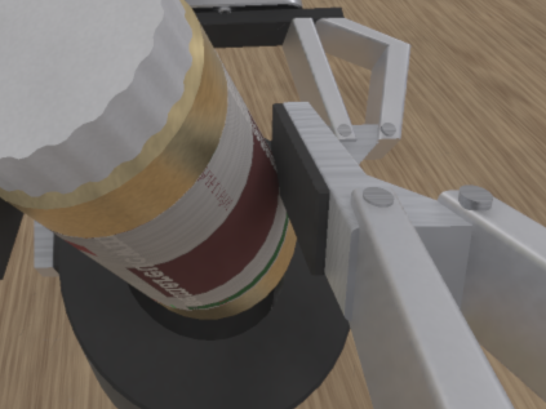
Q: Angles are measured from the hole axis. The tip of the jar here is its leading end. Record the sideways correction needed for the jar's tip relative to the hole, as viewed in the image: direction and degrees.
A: Left, 21°

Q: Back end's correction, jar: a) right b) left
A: a

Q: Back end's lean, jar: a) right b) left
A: b

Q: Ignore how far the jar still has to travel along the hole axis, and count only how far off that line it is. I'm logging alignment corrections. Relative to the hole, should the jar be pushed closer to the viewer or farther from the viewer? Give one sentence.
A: It should be pushed farther from the viewer.

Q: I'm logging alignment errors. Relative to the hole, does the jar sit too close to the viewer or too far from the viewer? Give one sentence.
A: It sits too close to the viewer.

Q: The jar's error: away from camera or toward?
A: Toward the camera.

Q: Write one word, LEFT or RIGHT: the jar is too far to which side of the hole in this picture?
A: RIGHT

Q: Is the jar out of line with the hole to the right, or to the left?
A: right

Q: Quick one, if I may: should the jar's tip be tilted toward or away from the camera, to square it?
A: Toward
